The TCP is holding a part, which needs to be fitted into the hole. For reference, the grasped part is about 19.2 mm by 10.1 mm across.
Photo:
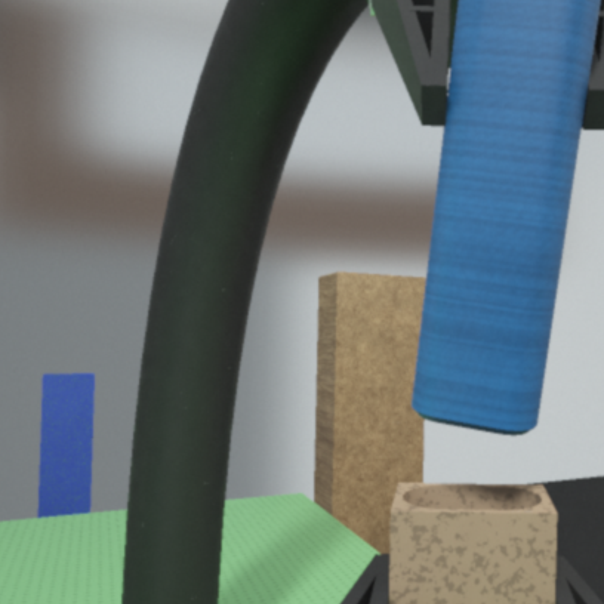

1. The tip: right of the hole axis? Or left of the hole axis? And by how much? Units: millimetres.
Left, 0.1 mm
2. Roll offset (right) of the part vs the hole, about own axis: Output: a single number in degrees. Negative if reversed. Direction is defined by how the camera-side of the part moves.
-12
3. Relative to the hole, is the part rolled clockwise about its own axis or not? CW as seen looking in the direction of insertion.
Yes
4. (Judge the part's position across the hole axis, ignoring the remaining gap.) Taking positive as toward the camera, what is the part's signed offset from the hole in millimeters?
+2.2 mm
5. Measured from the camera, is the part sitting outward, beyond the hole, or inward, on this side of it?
Inward
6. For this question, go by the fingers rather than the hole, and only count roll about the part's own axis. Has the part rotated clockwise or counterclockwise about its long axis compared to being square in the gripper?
Clockwise
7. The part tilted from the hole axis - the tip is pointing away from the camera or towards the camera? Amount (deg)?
Away, 7°
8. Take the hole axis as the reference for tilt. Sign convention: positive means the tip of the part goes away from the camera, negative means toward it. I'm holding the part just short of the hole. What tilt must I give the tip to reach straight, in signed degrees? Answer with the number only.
-7
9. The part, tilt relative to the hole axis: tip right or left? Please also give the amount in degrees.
Left, 6°
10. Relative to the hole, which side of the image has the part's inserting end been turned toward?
Left
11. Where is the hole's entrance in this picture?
(472,497)
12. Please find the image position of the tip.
(472,421)
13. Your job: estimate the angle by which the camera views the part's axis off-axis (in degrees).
73°
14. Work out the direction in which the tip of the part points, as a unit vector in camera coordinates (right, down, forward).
[-0.12, 0.98, 0.16]
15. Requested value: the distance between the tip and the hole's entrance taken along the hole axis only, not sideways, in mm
12.2 mm
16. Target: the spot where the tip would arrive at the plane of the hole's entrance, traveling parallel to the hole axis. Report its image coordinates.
(471,501)
